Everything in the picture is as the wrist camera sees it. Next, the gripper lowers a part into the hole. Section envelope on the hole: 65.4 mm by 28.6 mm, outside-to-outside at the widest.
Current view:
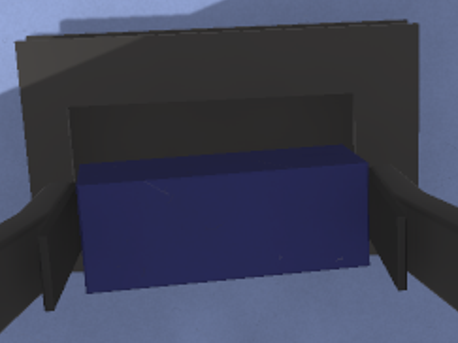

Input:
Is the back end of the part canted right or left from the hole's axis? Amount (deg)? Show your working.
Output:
Leading end at (216,201)
20 mm back along its center line: (228,225)
If it were straight, that would be at (216,228)
The difference has a component of 11.3 px right
At about 4.87 px/mm, that's 11.3 / 4.87 = 2.3 mm
Its back end leans asin(2.3 / 20) = 7° that way, so its leading end points left
=> 7° right

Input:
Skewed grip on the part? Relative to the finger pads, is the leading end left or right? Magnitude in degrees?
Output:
7° left

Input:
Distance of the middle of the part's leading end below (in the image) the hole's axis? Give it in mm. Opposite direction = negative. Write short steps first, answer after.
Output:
Leading end at (216,201), hole at (214,161)
Gap along the axis ≈ 5.0 mm
Pushed straight in, it lands at (216,196)
Its miss has a component of 34.8 px toward the bottom of the picture
Scale that way ≈ 4.17 px/mm
Offset = 34.8 / 4.17 = 8.3 mm
=> 8.3

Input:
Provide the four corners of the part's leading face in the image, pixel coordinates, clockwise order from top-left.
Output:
(82,165), (339,146), (341,235), (90,258)

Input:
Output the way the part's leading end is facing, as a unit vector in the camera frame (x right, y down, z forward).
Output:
[-0.17, -0.21, 0.96]
